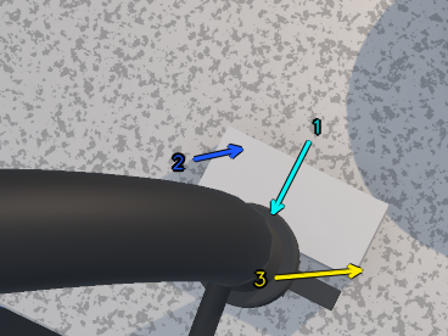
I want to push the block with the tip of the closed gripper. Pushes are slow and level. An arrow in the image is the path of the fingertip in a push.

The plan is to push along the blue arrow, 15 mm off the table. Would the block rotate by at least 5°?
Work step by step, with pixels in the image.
The push goes from [195, 159] to [240, 149].
In the image, it goes mostly right.
The center of mass is at [291, 204].
The push's line passes above the center of mass.
Pushing right, above the center of mass, turns it clockwise.
Answer: Yes
